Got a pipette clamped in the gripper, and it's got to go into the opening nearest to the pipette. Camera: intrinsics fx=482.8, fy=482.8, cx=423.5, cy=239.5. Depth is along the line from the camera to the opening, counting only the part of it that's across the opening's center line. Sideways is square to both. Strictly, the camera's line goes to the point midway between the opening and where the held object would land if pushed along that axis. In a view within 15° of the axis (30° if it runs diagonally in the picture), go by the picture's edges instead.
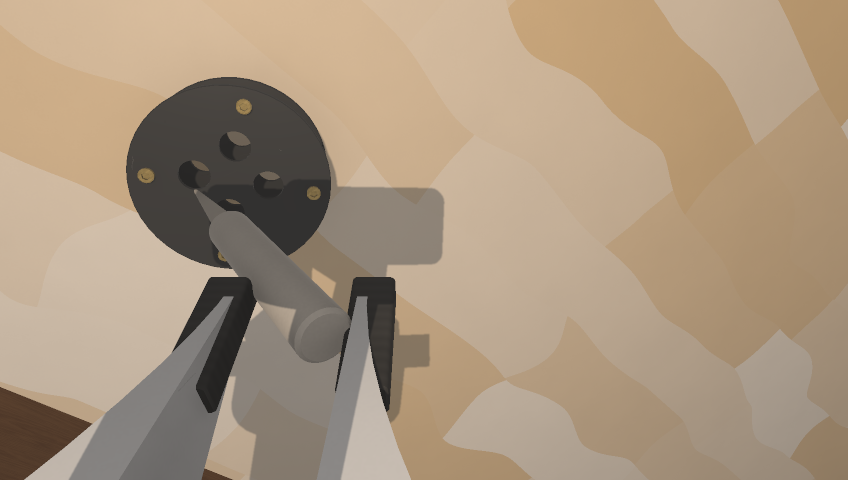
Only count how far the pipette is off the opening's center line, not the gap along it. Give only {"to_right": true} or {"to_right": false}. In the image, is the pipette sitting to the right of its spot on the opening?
{"to_right": true}

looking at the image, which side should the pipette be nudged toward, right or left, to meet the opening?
left

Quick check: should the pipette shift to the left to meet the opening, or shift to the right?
It should shift to the left.

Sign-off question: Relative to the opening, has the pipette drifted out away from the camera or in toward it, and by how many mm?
Out away from the camera, 1.7 mm

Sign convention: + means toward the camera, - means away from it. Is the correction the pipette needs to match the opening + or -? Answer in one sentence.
The correction is +.

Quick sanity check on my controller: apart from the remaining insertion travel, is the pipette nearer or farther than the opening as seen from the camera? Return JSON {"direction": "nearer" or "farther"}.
{"direction": "farther"}

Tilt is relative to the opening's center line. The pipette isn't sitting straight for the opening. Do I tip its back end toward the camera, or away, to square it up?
Away

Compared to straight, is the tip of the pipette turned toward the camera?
No

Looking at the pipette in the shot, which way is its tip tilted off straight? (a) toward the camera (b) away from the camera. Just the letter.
b

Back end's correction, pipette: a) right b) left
b

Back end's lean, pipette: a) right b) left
a

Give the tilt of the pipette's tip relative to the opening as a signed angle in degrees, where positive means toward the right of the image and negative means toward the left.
-17°
